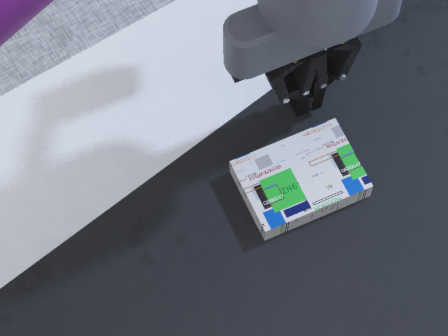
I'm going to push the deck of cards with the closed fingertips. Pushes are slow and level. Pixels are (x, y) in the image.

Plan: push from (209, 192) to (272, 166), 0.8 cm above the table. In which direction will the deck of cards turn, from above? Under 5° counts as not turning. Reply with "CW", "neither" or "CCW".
CW

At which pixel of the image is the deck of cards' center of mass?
(300, 178)
